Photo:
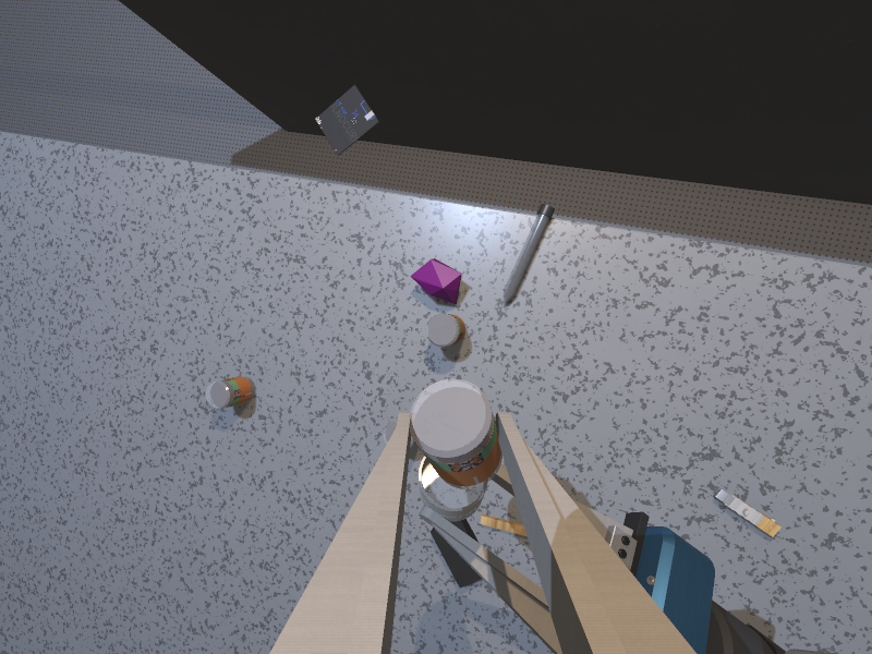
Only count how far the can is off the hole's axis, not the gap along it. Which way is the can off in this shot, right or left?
It's off to the right.
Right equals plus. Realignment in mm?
-5.7 mm
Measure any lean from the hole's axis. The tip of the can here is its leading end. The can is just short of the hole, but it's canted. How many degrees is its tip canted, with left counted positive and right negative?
-13.5°
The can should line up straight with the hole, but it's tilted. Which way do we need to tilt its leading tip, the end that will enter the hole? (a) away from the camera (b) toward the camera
b
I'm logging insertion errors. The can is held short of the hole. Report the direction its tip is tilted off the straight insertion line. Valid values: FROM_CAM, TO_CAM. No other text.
FROM_CAM
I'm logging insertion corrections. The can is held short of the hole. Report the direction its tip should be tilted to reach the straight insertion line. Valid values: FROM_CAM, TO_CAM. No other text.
TO_CAM
